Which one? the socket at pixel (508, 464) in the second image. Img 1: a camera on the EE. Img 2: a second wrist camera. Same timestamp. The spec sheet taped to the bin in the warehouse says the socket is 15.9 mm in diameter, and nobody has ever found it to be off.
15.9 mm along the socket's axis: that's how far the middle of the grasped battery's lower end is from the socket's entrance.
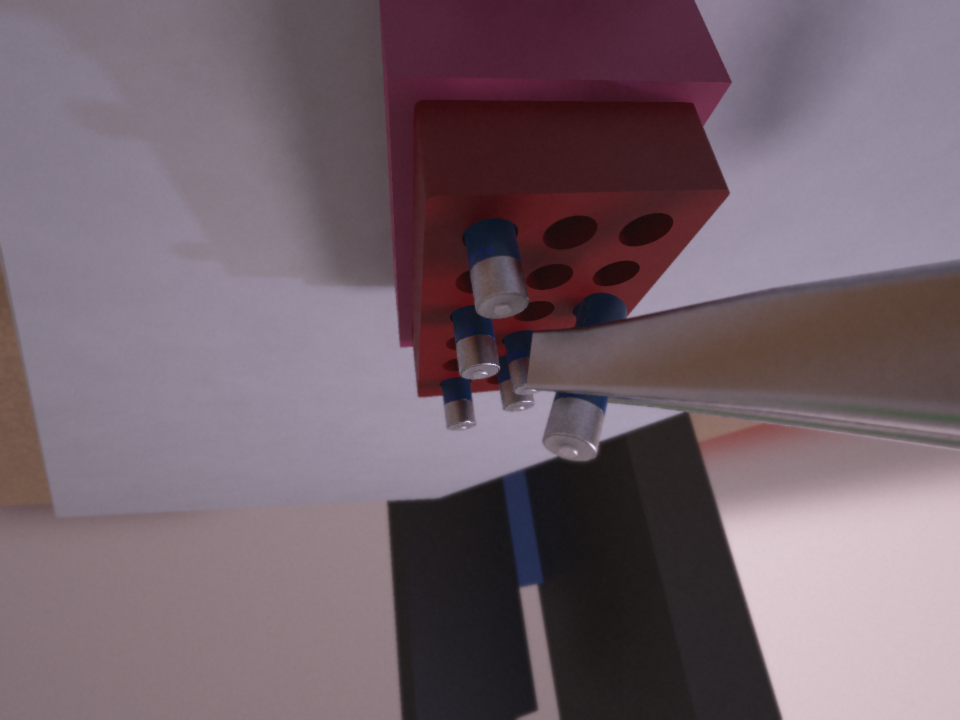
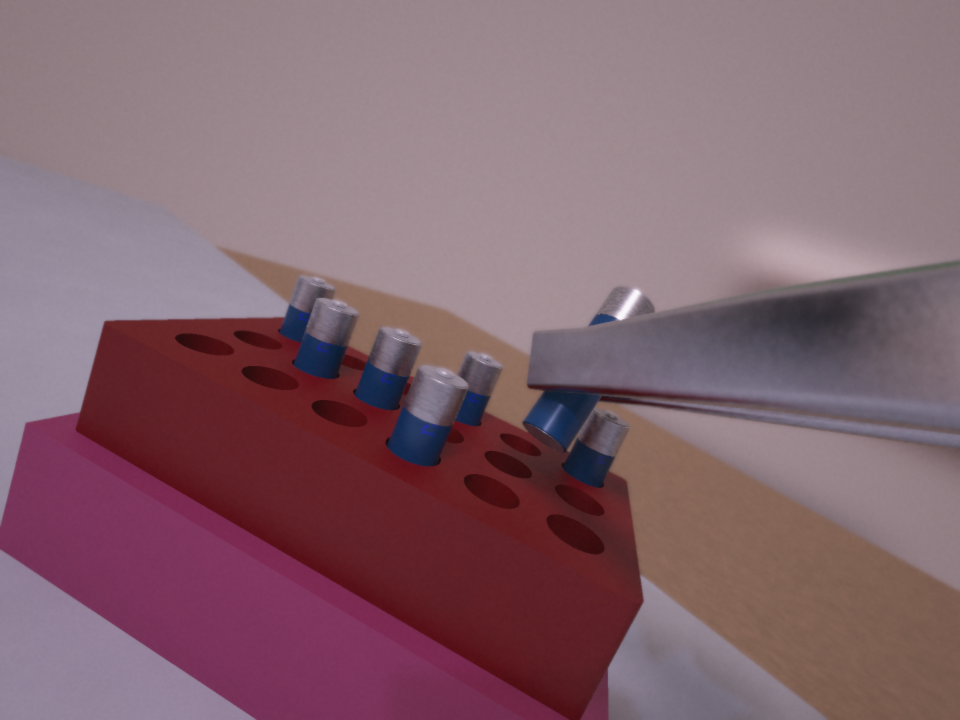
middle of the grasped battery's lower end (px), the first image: (603, 308)
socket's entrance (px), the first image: (549, 277)
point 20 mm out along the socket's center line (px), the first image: (561, 331)
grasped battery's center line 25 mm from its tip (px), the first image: (587, 371)
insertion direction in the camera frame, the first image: [-0.14, -0.92, 0.37]
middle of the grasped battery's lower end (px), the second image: (543, 438)
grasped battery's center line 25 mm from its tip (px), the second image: (590, 366)
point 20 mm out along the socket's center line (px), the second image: (534, 406)
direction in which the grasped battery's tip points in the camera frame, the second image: [-0.57, 0.78, -0.26]
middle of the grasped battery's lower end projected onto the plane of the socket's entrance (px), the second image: (520, 487)
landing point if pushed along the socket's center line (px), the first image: (592, 264)
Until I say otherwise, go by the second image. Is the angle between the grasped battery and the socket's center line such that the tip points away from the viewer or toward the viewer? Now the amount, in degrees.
28° toward
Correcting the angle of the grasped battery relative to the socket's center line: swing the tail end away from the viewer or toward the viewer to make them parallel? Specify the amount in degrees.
28° toward
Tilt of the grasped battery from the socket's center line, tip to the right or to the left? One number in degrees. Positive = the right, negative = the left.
-9
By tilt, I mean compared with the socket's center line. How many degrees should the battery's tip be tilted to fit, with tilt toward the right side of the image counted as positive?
9°
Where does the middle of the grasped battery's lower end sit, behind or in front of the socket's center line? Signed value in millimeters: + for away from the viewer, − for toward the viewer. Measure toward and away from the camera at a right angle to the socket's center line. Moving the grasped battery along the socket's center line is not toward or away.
-13.1
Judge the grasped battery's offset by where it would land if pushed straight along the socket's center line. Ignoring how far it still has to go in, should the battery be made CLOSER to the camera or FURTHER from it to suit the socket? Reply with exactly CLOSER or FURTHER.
FURTHER
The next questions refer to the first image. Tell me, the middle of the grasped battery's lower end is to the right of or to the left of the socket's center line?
right
